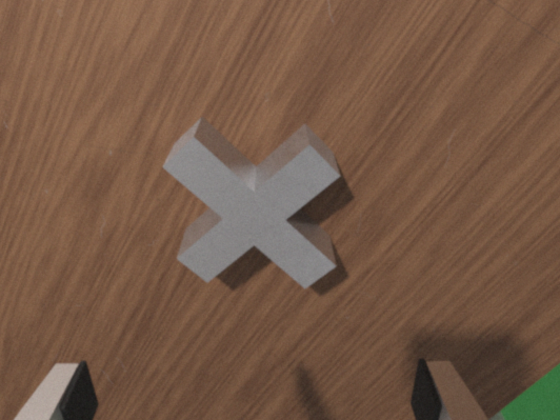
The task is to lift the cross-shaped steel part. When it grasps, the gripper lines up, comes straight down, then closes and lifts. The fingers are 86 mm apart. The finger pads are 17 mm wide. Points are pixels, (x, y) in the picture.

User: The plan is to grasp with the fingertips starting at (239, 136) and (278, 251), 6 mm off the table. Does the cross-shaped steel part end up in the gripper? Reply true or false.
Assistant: false
